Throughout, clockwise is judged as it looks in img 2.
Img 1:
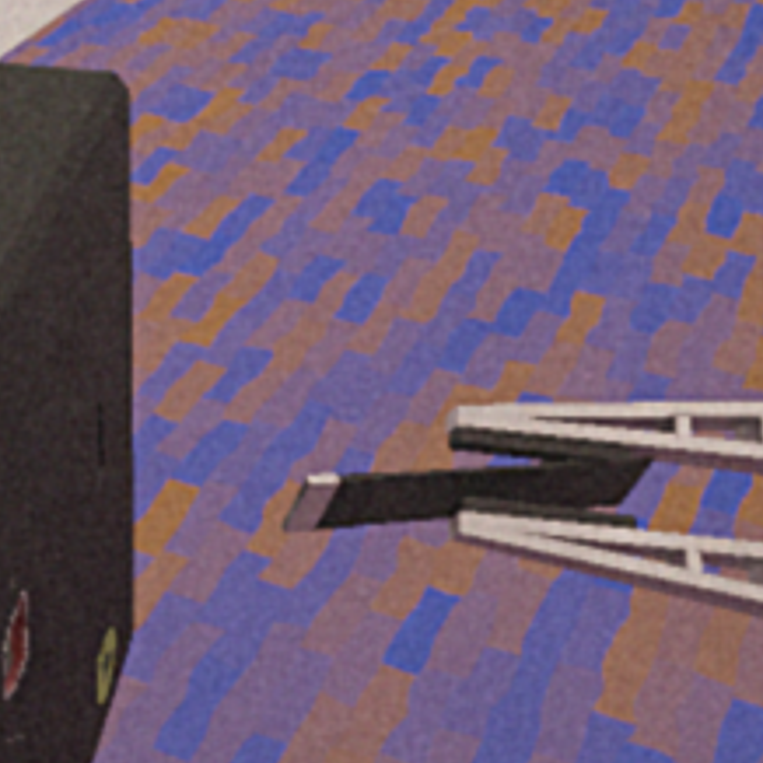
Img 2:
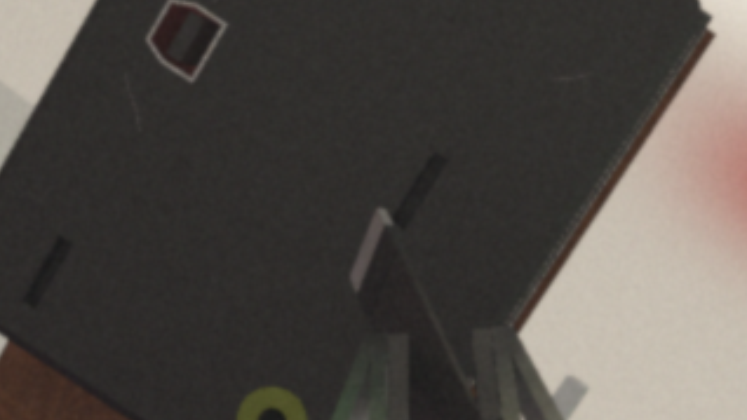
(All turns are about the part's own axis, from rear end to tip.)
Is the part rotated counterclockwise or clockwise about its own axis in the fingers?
clockwise
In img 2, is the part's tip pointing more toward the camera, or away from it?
away
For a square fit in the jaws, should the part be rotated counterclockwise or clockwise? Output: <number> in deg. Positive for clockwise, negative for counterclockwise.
-25
